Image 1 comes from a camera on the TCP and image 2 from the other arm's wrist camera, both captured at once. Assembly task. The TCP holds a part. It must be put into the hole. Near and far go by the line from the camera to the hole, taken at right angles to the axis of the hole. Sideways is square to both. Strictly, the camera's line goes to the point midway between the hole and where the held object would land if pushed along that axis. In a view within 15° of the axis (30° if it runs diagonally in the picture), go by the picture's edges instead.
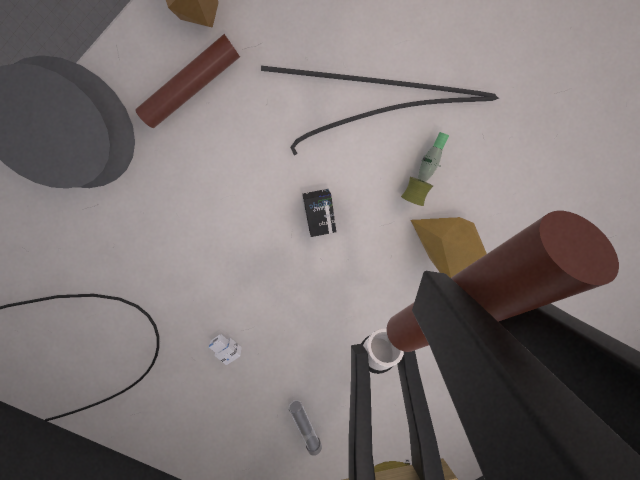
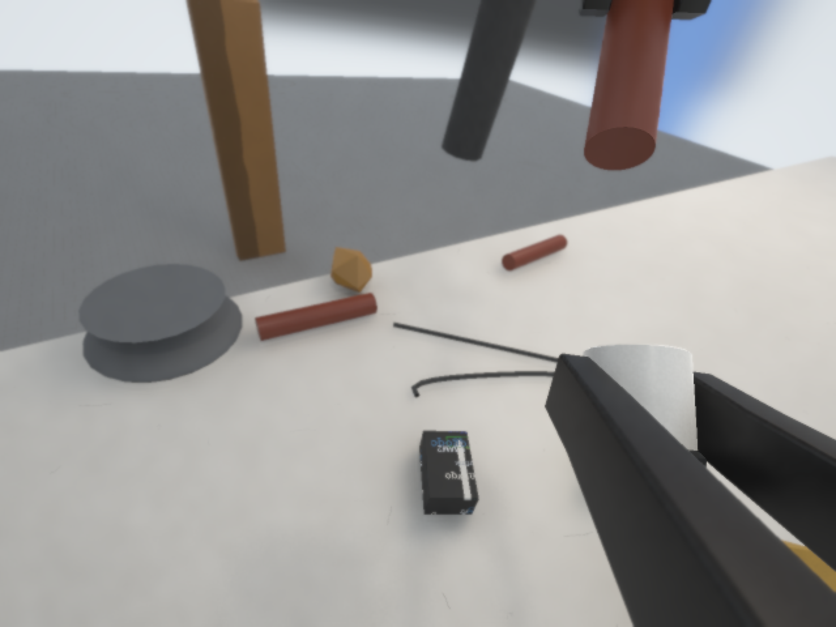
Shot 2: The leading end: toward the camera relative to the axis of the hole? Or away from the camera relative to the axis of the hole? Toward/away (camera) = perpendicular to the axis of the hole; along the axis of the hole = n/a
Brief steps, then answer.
Shot 2: leading end at (618, 150), hole at (634, 353)
Shot 1: leading end at (404, 332), hole at (385, 346)
Let g be the gap along the axis, d the offset away from shot 2's camera, and s the offset to the right in shot 2
s ≈ -3.0 mm
In shot 2 it looks 59.8 mm out along the axis: 0.98 g - 0.2 d = 59.8
In shot 1 it looks 12.1 mm out along the axis: 0.29 g + 0.82 d + 0.5 s = 12.1
Solving: g = 60.1 mm, d = -4.7 mm
=> toward
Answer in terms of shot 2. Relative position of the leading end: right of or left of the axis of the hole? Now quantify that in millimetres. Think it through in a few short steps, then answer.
Leading end at (618, 150), hole at (634, 353)
Gap along the axis ≈ 60.1 mm
Pushed straight in, it lands at (621, 349)
Its miss has a component of 13.0 px left
Scale that way ≈ 4.33 px/mm
Offset = 13.0 / 4.33 = 3.0 mm
=> left, 3.0 mm
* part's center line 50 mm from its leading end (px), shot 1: (461, 303)
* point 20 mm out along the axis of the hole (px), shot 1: (393, 341)
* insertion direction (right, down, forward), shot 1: [-0.03, 0.47, 0.88]
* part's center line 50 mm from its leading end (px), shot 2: (637, 18)
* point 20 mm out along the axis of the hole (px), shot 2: (632, 282)
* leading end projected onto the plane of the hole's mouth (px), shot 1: (379, 351)
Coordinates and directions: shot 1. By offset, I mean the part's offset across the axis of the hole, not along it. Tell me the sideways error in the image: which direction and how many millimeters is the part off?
Left, 4.7 mm
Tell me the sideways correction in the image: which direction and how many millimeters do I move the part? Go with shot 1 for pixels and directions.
Right, 4.7 mm
